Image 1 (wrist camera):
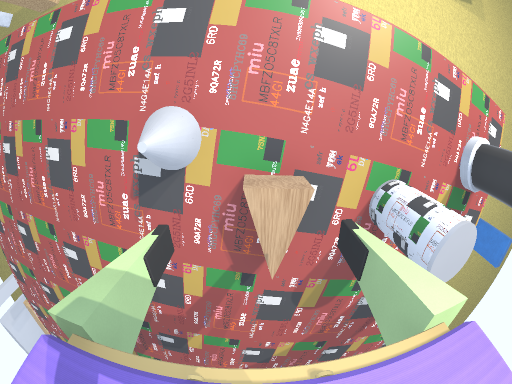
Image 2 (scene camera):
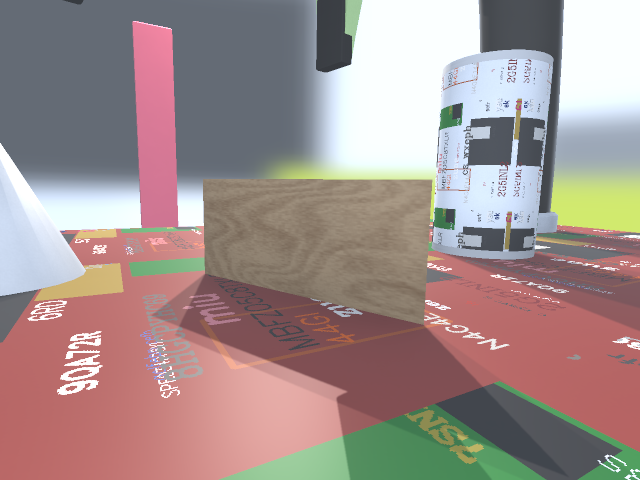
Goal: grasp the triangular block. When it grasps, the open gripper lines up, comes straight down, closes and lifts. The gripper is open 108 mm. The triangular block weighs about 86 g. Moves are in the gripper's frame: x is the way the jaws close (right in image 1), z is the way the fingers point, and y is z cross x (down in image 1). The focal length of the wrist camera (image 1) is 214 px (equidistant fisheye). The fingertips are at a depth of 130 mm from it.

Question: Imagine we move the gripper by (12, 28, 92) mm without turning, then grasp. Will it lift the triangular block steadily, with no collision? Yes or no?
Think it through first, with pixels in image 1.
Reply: Open fingertips: (215, 215) and (315, 211)
Their height above the table: 12 mm
Way in: clear.
The fingers overlap it by 32 mm from their tips.
Width at the pads: 44 mm
Once gripped, the pads press on it about 15° from head-on.
Weight: about 86 g
Center of mass: (274, 213), 5 mm horizontally from the middle of where it's gripped
The pads can hold that.
Answer: Yes
